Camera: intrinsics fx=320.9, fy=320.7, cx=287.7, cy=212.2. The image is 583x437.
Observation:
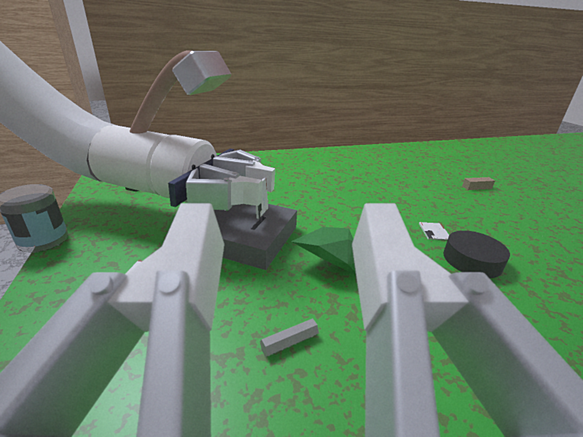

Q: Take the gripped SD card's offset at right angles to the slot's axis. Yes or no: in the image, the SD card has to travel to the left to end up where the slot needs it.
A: Yes
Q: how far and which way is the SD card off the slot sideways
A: 4.0 mm right
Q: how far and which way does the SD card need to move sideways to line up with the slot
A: 4.0 mm left
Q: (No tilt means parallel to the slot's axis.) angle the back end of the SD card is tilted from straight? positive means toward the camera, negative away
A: -4°
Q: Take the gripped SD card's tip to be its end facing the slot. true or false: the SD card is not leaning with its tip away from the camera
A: true
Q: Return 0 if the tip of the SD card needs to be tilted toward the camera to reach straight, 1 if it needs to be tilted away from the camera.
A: 1
